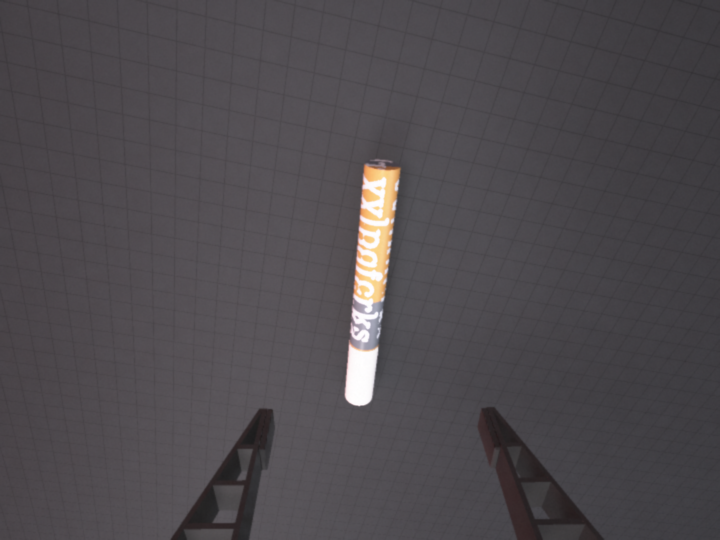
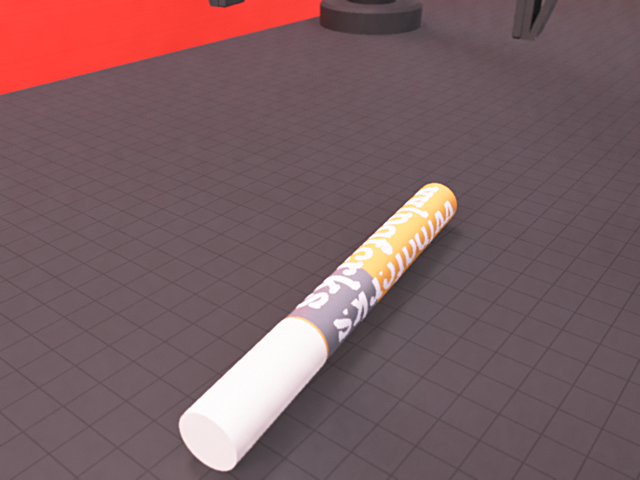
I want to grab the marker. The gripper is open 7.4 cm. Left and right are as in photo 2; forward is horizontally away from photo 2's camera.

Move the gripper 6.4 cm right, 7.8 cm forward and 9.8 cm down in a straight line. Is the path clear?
No.
